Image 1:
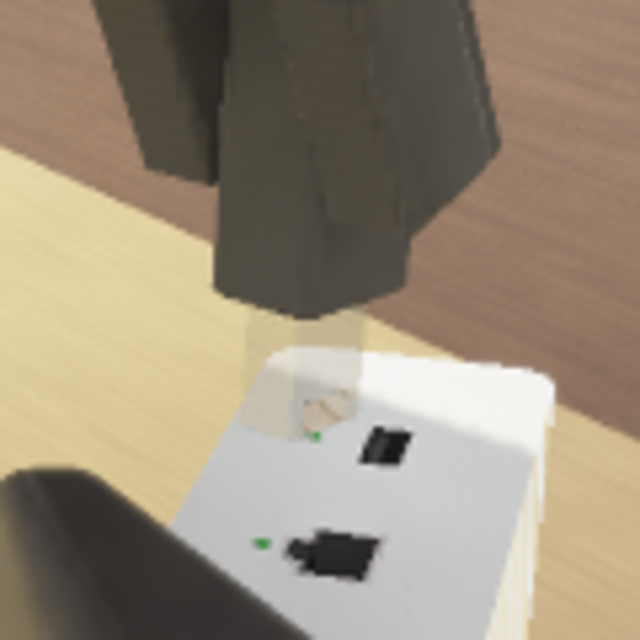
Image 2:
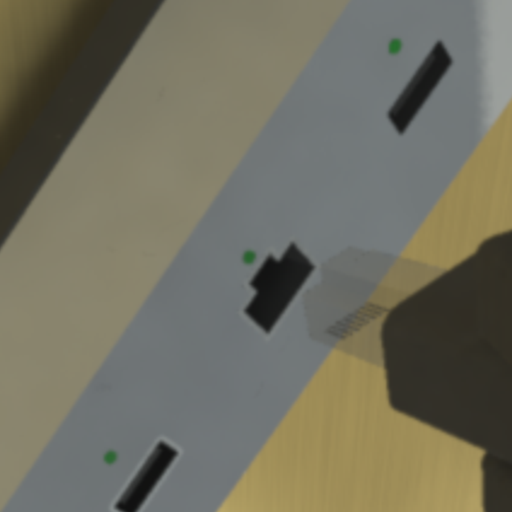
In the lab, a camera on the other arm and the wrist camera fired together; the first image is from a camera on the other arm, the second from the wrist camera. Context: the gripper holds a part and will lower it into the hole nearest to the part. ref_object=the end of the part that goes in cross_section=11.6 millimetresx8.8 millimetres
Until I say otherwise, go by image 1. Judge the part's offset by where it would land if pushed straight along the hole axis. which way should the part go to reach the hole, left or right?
right
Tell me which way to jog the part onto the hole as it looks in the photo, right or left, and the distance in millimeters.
Right, 5.3 millimeters
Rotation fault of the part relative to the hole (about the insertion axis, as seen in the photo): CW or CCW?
CW
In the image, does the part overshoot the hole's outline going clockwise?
Yes.
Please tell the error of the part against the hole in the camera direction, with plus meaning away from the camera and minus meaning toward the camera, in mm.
+1.0 mm
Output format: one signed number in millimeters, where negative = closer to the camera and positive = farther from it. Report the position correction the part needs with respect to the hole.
-1.0
